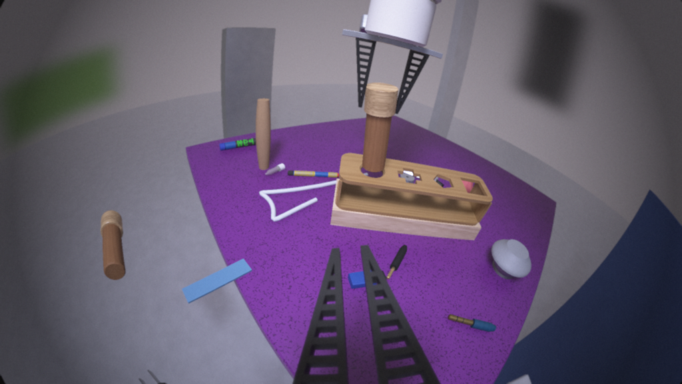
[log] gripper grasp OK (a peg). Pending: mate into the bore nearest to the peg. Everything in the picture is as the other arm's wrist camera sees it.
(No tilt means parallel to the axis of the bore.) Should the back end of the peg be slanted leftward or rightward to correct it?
It should be slanted rightward.
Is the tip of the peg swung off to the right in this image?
Yes.
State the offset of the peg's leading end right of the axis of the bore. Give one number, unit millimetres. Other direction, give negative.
-0.1
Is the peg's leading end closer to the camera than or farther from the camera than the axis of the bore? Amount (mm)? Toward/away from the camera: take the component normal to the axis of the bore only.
Hard to tell from this view: somewhere between 5.0 mm closer and 5.0 mm farther. A closer look or another angle would help.
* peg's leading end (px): (373, 166)
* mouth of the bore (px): (372, 169)
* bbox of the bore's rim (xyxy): [361, 163, 383, 176]
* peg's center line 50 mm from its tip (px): (377, 130)
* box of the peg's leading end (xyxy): [363, 160, 383, 172]
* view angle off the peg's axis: 56°
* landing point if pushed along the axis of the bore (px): (372, 169)
